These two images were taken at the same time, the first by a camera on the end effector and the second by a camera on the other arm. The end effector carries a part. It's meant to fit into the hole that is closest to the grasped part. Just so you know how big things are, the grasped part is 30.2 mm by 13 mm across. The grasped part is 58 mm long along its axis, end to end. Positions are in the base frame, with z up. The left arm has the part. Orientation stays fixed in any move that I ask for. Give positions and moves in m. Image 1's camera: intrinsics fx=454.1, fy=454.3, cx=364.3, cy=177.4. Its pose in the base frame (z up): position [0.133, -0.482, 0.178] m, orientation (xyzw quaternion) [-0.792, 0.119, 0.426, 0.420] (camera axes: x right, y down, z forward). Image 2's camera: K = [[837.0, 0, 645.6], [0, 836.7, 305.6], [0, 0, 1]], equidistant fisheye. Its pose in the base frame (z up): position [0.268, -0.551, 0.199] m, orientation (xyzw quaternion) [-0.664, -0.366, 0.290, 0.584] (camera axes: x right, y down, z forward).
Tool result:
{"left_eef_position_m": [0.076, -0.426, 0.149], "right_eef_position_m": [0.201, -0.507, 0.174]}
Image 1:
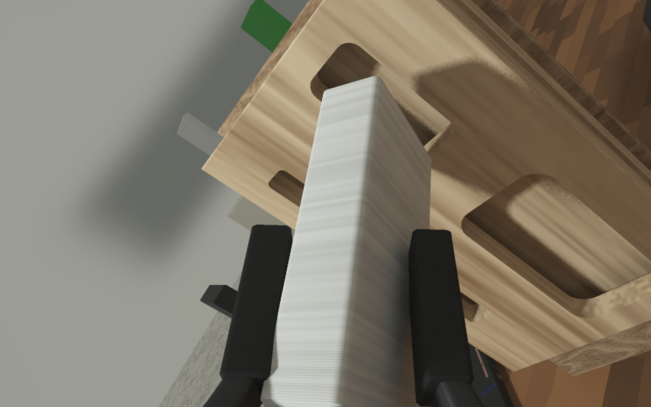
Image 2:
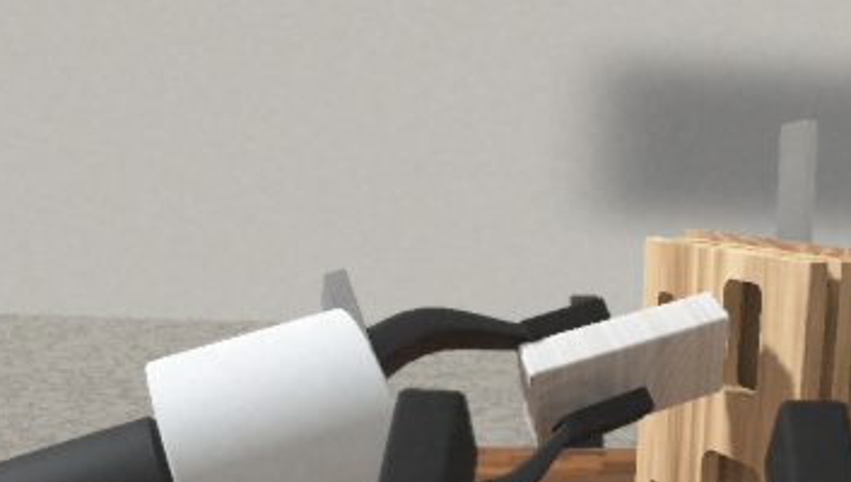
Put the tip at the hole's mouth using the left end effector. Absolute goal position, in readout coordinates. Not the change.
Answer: [0.073, -0.415, 0.149]
